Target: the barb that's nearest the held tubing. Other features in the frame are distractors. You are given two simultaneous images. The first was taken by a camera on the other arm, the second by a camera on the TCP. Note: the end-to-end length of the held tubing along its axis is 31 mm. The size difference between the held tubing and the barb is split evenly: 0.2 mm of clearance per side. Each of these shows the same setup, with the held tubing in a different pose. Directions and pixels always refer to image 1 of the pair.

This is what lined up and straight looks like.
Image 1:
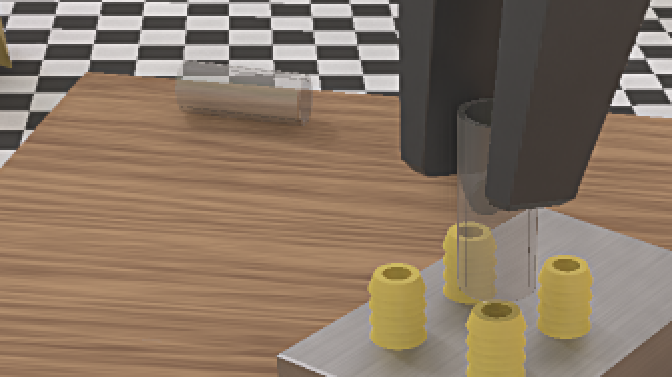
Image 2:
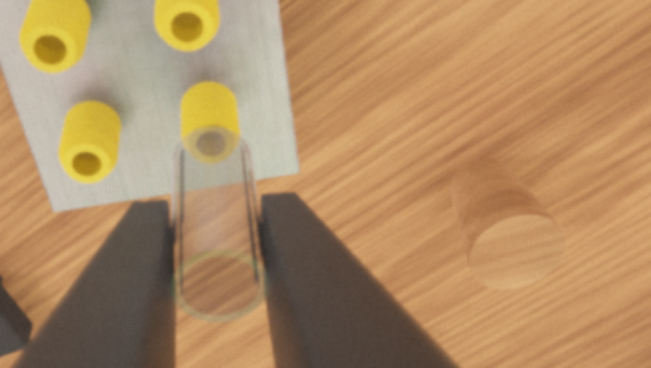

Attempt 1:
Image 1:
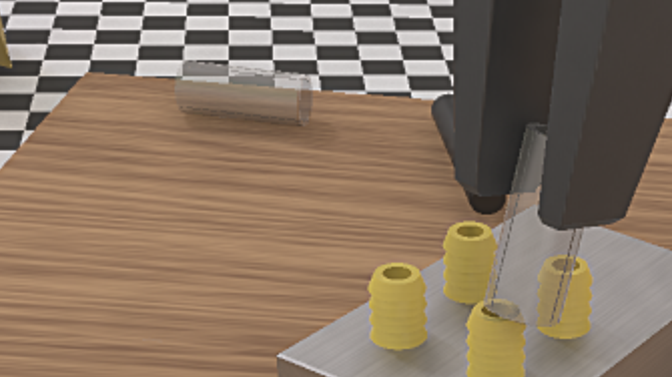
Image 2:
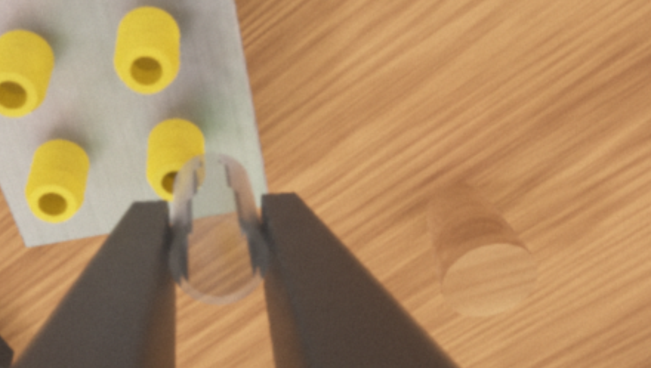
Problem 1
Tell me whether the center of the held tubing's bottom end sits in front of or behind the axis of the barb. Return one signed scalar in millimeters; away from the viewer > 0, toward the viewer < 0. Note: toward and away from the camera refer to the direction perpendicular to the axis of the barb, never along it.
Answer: -4.4

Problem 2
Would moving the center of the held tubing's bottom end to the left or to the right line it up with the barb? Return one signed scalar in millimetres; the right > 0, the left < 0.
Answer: -4.2

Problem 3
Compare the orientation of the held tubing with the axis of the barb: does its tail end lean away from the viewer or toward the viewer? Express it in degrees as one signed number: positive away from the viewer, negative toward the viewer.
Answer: 13

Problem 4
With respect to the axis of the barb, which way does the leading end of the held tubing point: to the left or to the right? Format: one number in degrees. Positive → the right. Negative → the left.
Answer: -12

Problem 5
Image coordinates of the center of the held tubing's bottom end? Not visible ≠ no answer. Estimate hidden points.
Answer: [521, 313]
